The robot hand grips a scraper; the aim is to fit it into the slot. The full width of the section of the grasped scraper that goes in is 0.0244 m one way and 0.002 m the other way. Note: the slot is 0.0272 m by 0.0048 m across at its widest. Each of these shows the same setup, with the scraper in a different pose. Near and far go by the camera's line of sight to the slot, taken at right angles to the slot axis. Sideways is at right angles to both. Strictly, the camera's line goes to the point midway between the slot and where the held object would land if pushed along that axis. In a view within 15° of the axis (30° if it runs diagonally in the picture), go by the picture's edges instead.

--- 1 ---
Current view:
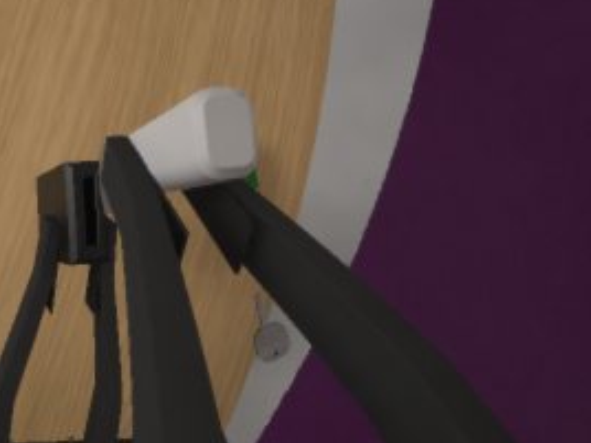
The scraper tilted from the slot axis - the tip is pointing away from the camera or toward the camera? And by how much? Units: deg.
Away, 4 degrees

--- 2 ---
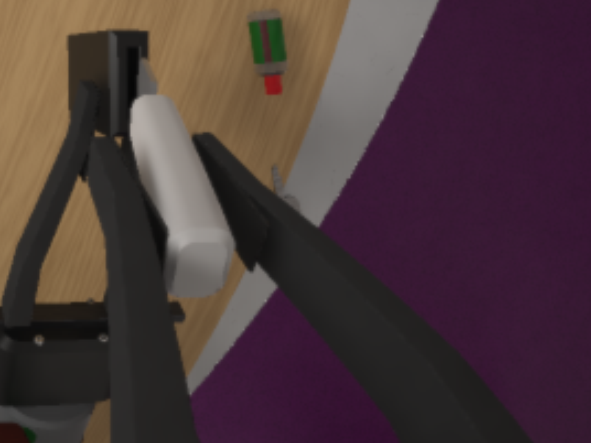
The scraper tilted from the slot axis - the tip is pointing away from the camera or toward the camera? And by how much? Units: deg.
Away, 11 degrees

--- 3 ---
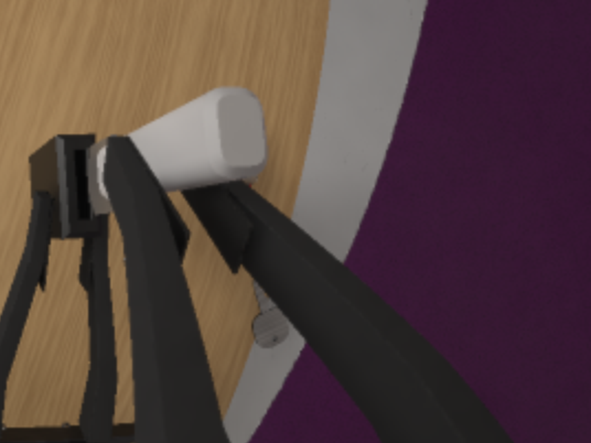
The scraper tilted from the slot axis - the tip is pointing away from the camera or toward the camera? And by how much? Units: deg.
0 degrees

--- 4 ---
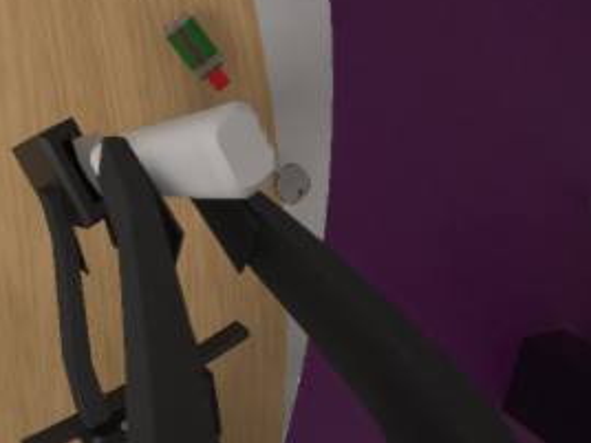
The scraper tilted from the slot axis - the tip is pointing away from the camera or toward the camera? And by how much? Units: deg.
0 degrees

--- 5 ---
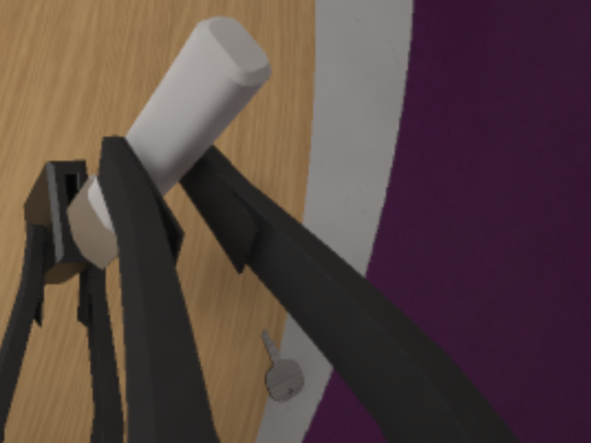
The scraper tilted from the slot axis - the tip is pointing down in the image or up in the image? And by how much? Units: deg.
Down, 10 degrees

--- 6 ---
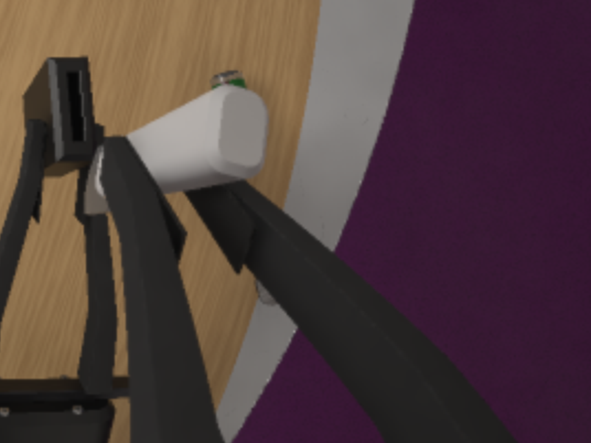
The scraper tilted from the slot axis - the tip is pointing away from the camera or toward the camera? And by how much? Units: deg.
0 degrees

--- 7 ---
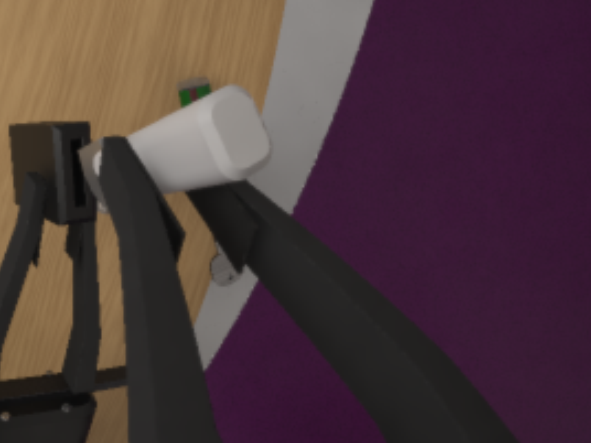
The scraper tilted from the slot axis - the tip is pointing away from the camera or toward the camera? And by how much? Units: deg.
Away, 10 degrees

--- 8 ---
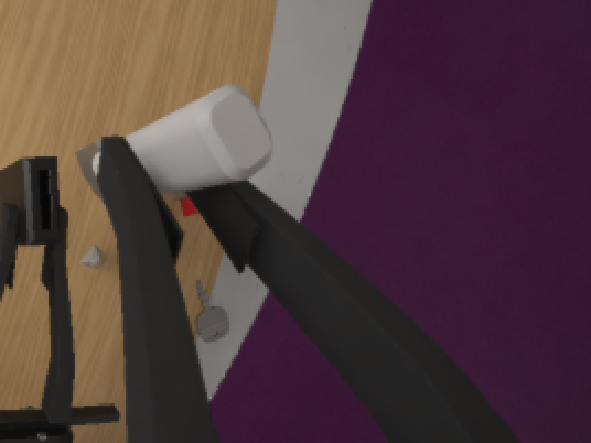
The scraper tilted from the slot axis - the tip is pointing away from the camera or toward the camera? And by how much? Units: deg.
Away, 4 degrees
